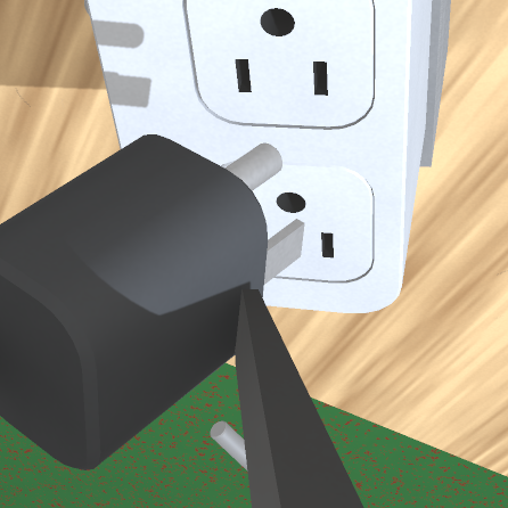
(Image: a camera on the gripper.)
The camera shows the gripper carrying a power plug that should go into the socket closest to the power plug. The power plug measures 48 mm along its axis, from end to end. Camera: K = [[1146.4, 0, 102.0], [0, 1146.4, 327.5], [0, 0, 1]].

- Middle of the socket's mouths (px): (279, 52)
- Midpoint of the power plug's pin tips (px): (268, 190)
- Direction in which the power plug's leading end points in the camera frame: [0.70, -0.51, 0.49]
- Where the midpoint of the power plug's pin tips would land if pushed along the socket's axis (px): (302, 54)
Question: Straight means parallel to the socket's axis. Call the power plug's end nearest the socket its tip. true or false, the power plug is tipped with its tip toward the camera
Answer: false
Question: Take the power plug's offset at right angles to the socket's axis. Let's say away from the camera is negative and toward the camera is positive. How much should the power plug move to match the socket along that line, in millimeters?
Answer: -1 mm
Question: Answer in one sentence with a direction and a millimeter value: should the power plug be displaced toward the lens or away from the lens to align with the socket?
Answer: It should be displaced 1 mm away from the lens.
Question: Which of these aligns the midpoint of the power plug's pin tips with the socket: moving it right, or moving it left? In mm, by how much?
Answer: 4 mm left
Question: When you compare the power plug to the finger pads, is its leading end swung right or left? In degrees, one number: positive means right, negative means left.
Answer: 45
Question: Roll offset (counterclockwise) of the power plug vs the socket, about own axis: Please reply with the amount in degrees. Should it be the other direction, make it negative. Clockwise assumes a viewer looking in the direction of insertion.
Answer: -4
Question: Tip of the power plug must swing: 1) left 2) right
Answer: 1
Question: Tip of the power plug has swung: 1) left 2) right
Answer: 2
